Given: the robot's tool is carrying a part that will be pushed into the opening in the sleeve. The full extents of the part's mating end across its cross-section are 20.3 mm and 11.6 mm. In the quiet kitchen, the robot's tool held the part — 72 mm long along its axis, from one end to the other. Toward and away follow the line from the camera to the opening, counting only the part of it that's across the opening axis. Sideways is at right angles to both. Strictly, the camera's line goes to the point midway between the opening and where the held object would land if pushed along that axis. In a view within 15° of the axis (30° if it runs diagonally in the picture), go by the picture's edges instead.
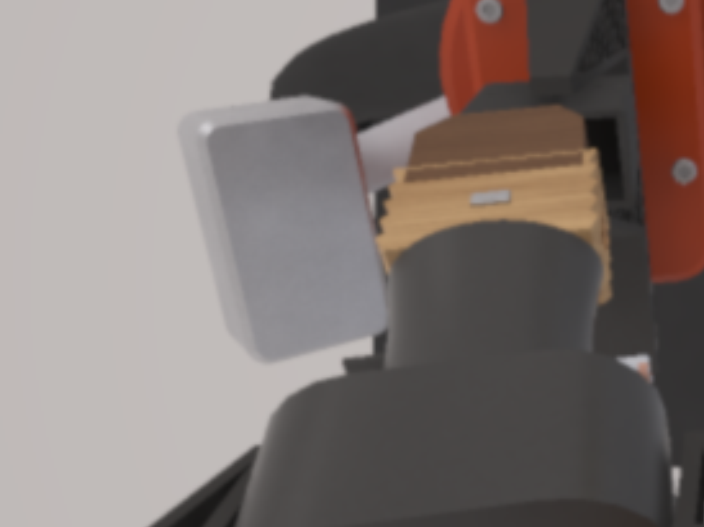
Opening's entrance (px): (545, 163)
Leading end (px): (510, 136)
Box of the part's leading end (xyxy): [451, 105, 567, 166]
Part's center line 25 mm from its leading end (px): (500, 252)
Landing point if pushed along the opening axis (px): (515, 128)
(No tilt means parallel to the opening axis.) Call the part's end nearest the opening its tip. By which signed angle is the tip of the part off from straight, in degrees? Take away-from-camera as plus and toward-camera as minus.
-14.3°
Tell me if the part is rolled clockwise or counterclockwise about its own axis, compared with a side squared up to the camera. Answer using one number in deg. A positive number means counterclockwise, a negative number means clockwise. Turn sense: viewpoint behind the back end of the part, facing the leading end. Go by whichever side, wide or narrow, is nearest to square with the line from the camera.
14.8
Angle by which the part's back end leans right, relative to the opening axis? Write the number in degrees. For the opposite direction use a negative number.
11.8
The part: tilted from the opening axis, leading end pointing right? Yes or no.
No
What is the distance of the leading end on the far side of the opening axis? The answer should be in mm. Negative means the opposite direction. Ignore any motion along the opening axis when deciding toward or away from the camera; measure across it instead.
-2.6
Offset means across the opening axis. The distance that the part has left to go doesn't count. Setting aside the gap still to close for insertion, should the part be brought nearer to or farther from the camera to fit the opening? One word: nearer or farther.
farther
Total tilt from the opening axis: 18.4 deg
